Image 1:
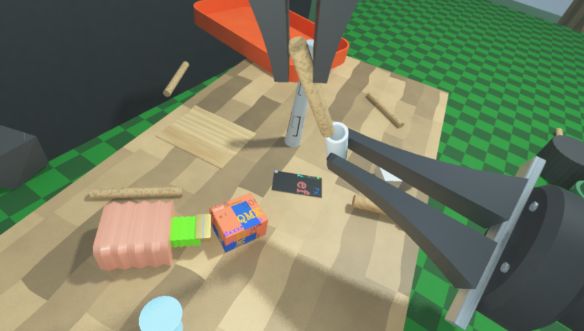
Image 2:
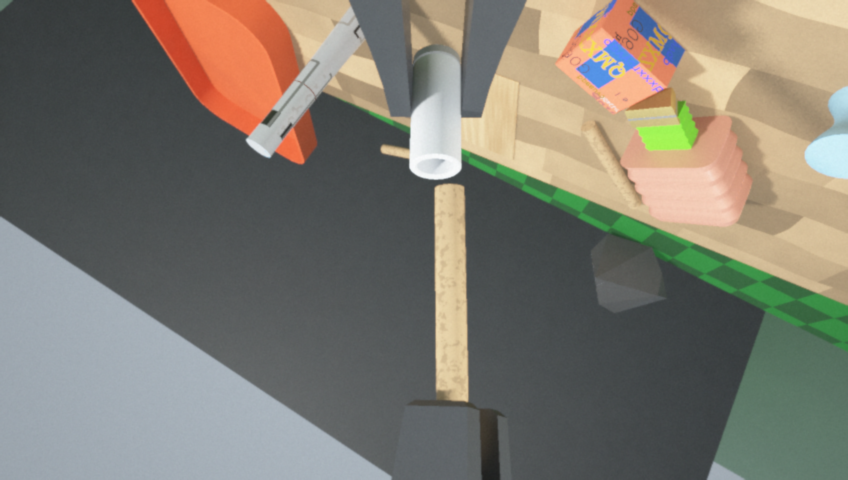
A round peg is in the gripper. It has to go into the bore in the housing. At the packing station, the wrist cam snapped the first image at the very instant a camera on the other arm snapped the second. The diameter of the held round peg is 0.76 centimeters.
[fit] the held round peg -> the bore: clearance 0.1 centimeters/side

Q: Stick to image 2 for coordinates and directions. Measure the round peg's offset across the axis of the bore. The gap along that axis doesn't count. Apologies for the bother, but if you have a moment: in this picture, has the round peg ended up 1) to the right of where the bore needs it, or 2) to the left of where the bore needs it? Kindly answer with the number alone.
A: 1
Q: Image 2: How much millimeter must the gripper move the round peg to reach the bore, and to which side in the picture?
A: 3.7 mm to the left
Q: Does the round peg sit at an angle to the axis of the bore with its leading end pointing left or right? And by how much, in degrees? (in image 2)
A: 1 degree left
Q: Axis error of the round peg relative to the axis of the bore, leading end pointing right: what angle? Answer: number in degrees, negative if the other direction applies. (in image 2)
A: -1
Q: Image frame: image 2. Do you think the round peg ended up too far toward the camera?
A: No
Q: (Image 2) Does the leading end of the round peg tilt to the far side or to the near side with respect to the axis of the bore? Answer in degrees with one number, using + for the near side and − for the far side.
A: 9
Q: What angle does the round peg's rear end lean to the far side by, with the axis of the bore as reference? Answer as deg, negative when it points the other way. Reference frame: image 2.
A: 9
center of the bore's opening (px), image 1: (336, 132)
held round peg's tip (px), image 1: (327, 131)
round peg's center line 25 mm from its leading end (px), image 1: (318, 105)
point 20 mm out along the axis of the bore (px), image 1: (335, 114)
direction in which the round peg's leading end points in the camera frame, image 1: [0.26, 0.41, 0.87]
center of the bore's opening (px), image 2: (435, 168)
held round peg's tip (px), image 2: (449, 188)
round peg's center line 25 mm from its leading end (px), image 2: (450, 284)
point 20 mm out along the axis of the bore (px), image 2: (434, 241)
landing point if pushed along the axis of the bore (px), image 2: (449, 173)
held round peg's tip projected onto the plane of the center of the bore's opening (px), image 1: (328, 135)
